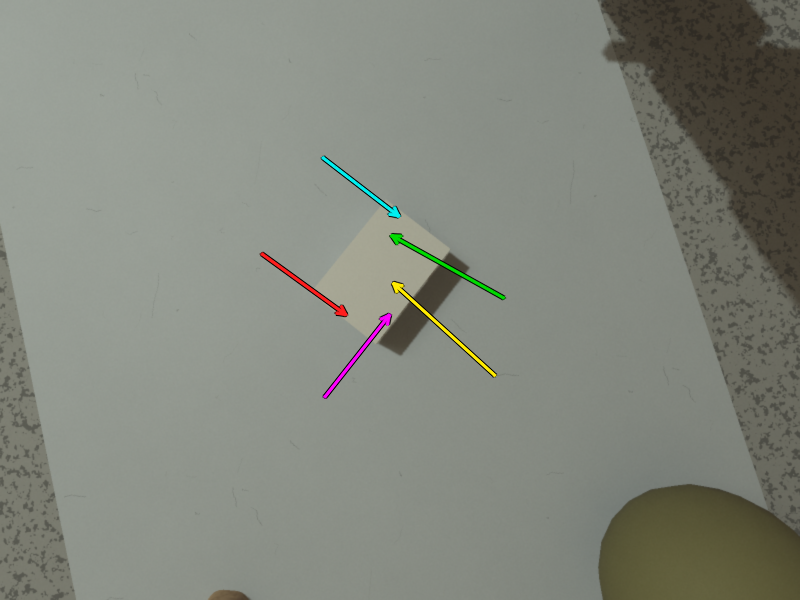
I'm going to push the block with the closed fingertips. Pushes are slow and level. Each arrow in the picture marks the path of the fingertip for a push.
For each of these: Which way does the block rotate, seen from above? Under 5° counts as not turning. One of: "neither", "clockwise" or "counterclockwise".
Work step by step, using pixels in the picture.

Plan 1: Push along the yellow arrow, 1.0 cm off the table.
Center of mass: (381, 273)
Path: (494, 375) to (393, 283)
The line of the push goes through the center of mass.
That leaves almost no lever to turn it.
Answer: neither
